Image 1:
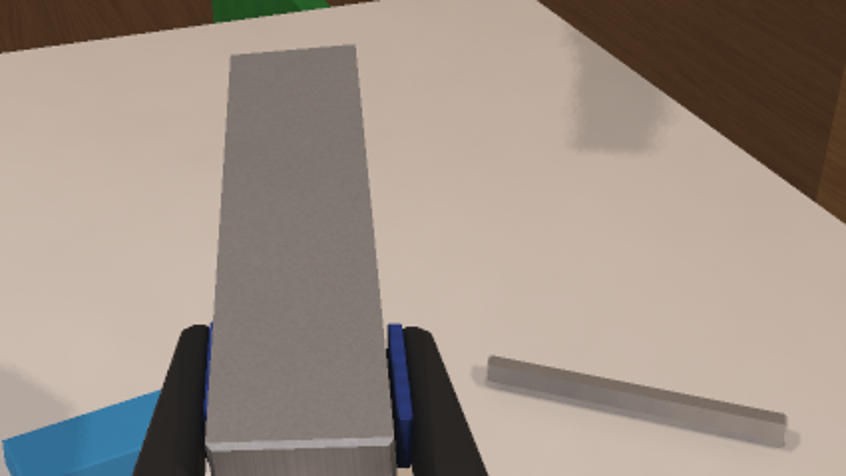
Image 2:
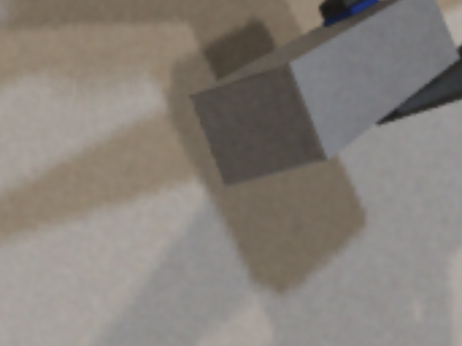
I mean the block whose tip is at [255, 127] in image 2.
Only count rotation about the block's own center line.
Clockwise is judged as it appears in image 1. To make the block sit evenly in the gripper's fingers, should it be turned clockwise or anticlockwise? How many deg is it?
clockwise, 4.5°
